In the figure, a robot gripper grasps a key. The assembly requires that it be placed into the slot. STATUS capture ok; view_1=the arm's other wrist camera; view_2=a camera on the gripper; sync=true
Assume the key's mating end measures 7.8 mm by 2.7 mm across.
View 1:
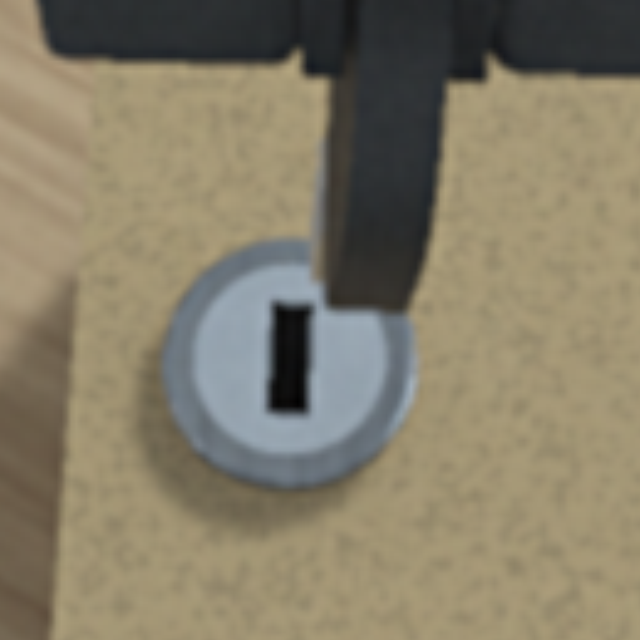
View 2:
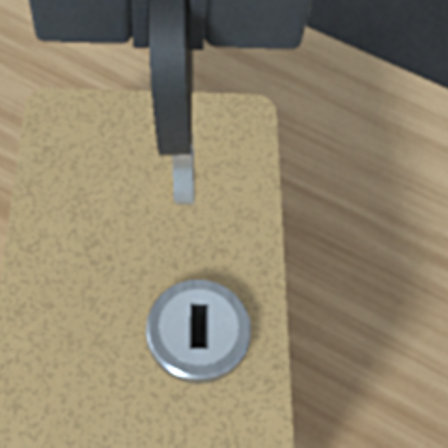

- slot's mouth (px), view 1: x=290, y=358
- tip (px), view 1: x=333, y=232
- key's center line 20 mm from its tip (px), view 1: x=358, y=126
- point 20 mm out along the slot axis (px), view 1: x=282, y=287
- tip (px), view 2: x=185, y=197
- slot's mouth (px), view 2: x=198, y=326
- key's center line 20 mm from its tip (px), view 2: x=179, y=118
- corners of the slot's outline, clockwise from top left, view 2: x=190, y=303, x=207, y=304, x=207, y=349, x=189, y=348
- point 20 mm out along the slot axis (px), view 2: x=204, y=271
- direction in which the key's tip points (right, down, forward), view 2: [0.03, 0.65, 0.76]
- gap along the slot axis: 39.6 mm
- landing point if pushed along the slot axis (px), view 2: x=178, y=316
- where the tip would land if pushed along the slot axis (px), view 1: x=339, y=382
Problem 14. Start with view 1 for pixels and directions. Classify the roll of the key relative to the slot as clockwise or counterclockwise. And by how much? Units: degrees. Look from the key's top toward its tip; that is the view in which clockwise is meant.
0.0°
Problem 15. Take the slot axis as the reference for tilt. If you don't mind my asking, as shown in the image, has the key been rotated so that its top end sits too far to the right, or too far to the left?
Its top end sits 4.1° too far to the right.
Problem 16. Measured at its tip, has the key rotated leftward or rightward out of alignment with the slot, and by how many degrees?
Leftward, 4.1°
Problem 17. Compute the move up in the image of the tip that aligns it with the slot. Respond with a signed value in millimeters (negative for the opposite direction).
1.7
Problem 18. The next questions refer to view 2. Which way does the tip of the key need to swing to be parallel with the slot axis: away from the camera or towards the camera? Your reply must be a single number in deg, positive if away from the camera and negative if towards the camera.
-0.4
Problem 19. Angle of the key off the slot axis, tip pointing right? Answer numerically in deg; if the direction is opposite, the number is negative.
4.1
